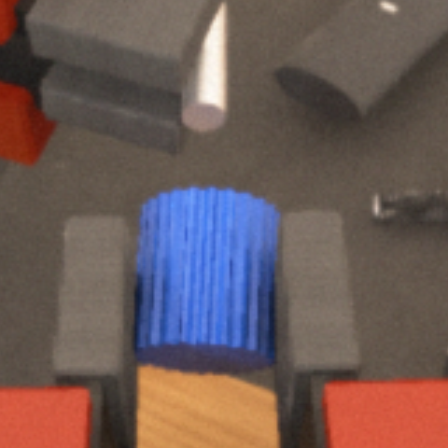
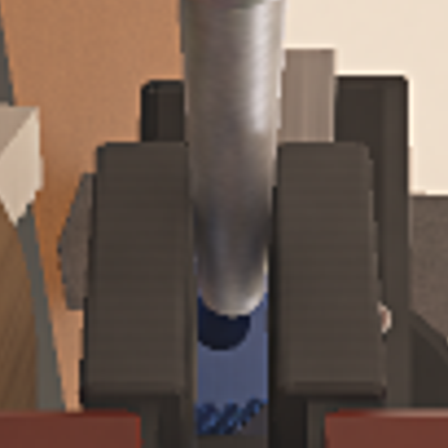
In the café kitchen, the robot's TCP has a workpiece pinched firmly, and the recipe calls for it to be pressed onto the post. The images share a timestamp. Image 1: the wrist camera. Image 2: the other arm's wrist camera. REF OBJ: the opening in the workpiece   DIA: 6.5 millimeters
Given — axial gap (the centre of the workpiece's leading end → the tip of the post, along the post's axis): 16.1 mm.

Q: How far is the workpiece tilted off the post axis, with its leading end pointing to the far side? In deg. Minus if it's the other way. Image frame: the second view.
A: 2

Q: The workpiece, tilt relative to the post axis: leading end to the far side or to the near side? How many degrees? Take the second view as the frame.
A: far side, 2°

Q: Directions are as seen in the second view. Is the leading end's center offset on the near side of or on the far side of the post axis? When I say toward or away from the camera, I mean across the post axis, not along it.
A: far side

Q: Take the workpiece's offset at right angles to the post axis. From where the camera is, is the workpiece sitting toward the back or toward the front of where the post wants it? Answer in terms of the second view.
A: back

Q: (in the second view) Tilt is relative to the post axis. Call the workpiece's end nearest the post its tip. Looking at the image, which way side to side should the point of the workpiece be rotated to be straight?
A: Left

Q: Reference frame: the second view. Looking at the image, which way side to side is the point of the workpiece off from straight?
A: Right
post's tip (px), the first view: (203, 116)
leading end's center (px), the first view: (210, 215)
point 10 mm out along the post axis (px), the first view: (202, 173)
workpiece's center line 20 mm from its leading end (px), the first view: (202, 359)
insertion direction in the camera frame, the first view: [0.02, -0.88, 0.47]
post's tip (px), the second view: (232, 283)
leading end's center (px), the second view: (219, 320)
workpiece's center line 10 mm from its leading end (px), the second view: (199, 348)
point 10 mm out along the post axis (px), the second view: (232, 314)
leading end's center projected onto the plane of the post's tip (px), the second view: (217, 271)
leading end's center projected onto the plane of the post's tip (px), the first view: (210, 123)

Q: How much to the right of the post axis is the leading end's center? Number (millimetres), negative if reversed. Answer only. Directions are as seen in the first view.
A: 1.1

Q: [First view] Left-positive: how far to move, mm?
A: 1.1 mm
